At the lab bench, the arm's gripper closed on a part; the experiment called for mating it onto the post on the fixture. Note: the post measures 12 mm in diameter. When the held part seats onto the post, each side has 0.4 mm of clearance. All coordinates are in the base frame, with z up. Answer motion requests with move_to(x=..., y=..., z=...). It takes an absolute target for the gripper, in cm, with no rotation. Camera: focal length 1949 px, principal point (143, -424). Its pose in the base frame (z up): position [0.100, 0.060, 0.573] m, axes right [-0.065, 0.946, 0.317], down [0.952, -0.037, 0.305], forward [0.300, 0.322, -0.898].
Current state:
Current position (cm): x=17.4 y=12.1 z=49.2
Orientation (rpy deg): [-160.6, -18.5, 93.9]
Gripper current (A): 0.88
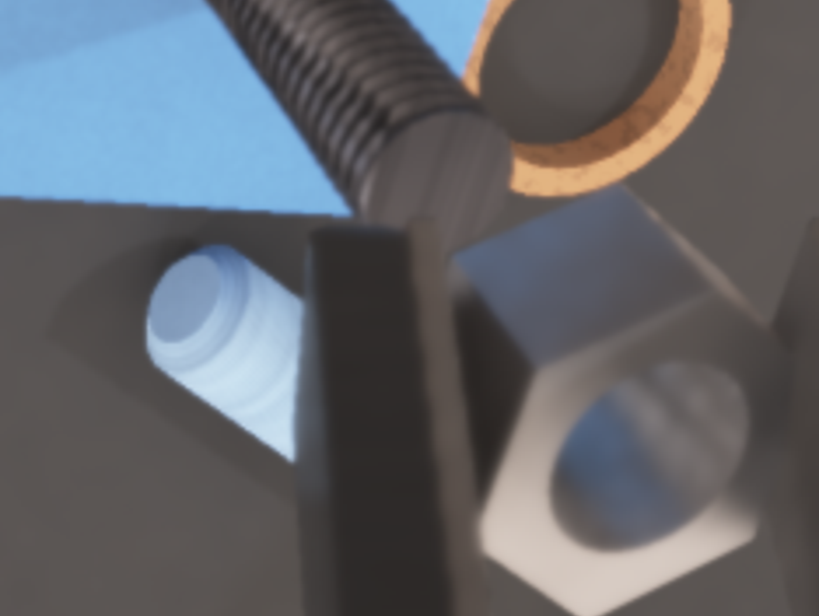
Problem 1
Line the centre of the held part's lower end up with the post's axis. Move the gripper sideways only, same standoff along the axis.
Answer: move_to(x=17.4, y=12.1, z=49.2)

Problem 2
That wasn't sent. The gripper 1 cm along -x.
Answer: move_to(x=16.4, y=12.1, z=49.2)
